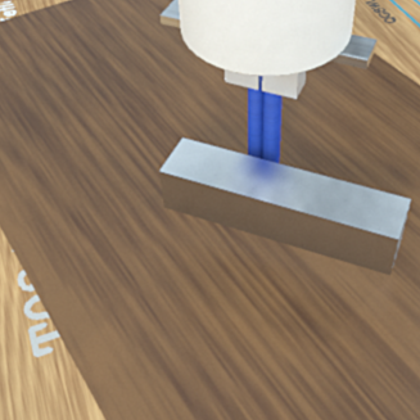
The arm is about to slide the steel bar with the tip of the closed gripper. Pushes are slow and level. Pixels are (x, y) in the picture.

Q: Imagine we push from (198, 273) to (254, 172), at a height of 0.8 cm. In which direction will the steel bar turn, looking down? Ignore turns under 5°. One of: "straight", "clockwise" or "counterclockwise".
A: clockwise
